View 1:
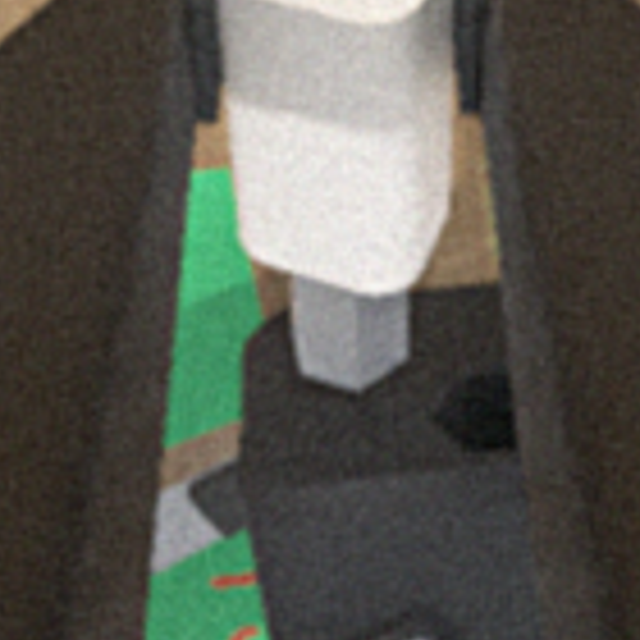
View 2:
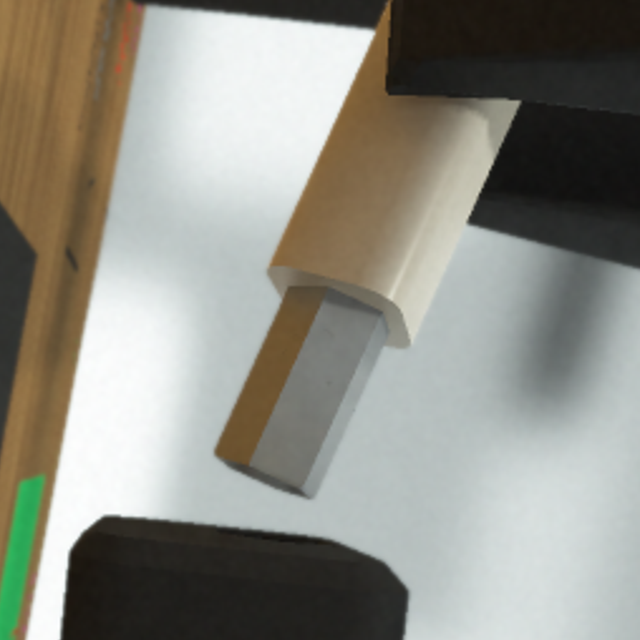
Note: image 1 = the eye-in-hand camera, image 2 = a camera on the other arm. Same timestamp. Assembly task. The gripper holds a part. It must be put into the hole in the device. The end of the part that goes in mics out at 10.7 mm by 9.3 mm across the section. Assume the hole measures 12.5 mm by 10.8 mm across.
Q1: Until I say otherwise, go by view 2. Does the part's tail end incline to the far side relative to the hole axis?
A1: Yes

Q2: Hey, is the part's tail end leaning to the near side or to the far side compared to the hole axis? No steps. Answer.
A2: Far side

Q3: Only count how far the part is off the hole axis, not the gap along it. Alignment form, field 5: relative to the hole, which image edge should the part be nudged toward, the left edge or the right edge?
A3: Right edge

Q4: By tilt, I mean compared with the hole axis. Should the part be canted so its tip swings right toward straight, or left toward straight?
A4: Right

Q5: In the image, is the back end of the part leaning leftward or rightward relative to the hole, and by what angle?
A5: Rightward, 18°

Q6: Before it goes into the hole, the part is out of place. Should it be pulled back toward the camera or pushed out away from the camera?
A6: Pushed out

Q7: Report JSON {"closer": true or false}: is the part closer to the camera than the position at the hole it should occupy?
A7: {"closer": true}

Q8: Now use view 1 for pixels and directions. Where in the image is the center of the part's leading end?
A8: (349, 341)

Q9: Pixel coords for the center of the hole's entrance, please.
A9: (499, 405)

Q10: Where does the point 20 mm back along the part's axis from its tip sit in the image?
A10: (344, 199)

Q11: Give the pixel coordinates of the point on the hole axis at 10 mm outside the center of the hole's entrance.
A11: (490, 313)

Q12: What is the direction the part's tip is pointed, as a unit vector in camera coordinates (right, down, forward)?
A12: [0.00, 0.67, 0.74]

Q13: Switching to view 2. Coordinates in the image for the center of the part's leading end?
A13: (262, 478)

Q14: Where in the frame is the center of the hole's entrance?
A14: (271, 536)

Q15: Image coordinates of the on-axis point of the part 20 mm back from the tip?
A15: (348, 289)

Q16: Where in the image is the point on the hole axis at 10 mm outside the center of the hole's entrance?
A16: (282, 444)

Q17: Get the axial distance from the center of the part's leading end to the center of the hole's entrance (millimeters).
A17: 6.3

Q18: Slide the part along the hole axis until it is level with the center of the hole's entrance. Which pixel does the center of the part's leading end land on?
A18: (255, 543)

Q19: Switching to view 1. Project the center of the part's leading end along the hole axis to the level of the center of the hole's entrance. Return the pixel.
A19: (357, 398)

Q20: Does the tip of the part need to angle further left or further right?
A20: Further right

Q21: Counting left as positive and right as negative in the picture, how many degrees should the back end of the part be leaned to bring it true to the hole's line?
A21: 4°

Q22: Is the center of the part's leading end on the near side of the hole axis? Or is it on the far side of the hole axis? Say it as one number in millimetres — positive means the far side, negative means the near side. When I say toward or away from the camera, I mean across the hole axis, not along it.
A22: +3.4

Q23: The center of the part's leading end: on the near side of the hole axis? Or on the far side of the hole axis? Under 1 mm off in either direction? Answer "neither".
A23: Far side
